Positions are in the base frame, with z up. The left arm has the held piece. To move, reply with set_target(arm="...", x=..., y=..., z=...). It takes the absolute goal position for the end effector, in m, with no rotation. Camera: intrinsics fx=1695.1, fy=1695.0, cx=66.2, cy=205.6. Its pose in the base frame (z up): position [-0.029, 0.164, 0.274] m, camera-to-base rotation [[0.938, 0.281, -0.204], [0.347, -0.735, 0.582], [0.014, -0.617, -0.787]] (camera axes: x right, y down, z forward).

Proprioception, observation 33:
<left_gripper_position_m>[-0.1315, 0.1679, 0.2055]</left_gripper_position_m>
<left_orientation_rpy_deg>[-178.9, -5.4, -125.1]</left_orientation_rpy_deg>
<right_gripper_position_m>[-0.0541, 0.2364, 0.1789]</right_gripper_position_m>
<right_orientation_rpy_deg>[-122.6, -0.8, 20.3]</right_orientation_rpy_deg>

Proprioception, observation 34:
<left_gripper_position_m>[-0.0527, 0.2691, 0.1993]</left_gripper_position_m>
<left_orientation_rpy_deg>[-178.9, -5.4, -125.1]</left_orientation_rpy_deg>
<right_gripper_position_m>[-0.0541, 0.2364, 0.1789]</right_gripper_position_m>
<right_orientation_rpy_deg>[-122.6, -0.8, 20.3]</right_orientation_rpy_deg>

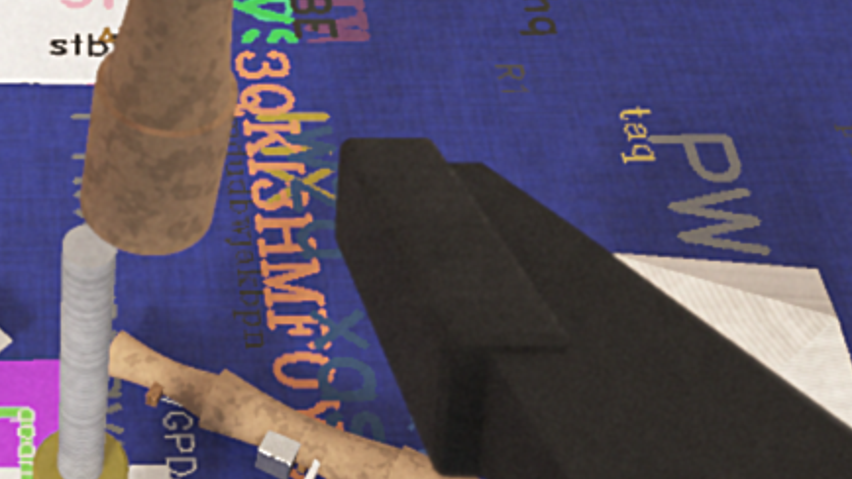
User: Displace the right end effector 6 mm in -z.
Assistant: set_target(arm="right", x=-0.0541, y=0.2364, z=0.1729)
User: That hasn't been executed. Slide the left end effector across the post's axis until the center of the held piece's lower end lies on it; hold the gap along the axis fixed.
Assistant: set_target(arm="left", x=-0.0614, y=0.2783, z=0.1993)
